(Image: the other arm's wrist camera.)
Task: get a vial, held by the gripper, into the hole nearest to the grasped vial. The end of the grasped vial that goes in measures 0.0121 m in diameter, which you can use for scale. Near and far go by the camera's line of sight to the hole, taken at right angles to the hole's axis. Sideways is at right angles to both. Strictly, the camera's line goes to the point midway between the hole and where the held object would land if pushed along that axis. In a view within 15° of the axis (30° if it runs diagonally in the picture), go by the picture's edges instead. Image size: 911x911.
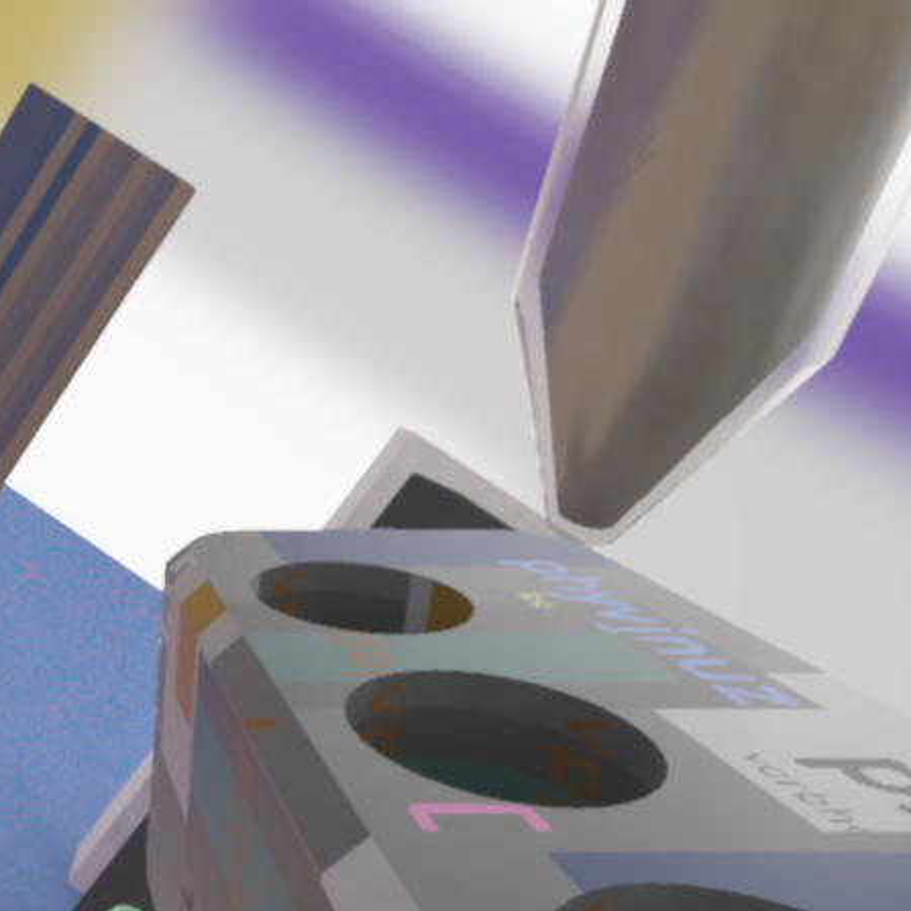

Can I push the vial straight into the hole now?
No. Swing the vial's tail end 8° left and 14° farther from the camera, pivoting on its leading end. Shift the vial 2 mm left and 1 mm farther from the camera. Then push it straight in.
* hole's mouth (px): (496, 729)
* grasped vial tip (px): (581, 528)
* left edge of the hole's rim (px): (347, 697)
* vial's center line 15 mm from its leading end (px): (702, 218)
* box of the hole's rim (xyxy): [344, 670, 667, 807]
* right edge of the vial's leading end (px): (616, 537)
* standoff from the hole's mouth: 12 mm
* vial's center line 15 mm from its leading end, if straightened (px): (642, 205)
